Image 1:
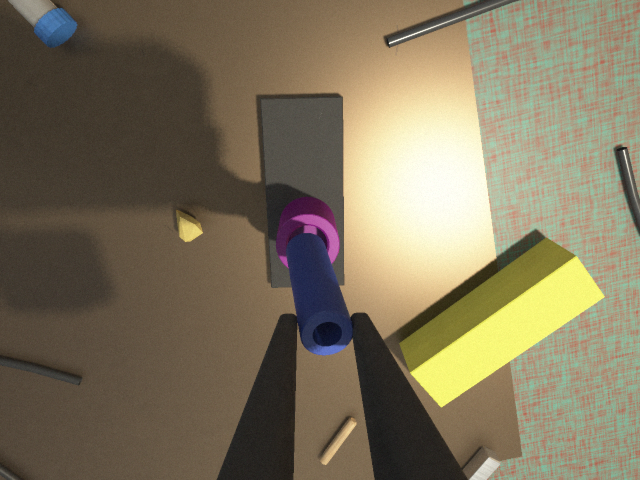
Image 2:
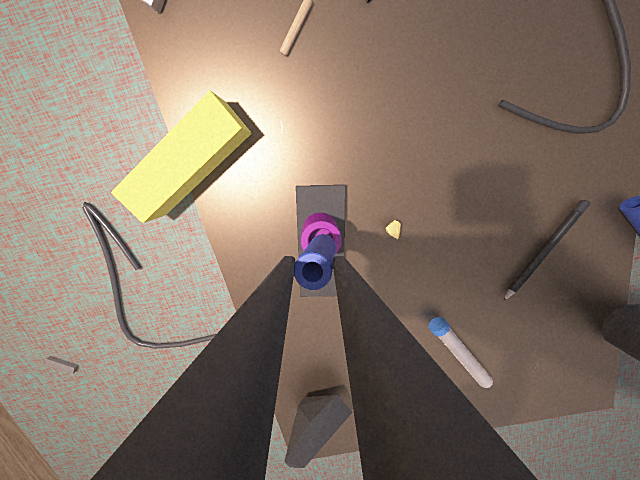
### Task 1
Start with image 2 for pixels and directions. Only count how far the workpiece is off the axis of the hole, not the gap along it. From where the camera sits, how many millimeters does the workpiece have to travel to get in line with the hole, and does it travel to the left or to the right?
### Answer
0.8 mm, to the left
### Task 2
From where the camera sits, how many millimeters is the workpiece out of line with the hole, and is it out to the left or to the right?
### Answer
0.8 mm, to the right
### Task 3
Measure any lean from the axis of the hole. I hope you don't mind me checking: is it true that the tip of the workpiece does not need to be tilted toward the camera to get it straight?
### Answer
No
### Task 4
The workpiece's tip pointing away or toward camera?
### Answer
away
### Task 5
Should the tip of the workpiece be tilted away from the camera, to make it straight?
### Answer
No
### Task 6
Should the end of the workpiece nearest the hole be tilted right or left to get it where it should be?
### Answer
left
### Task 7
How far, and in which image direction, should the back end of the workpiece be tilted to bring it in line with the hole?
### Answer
5.6° to the right
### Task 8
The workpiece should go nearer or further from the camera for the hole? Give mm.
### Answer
Nearer, 1.0 mm.
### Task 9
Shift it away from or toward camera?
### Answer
Toward
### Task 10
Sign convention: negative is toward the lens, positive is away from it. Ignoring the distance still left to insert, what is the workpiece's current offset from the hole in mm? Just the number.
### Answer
1.0
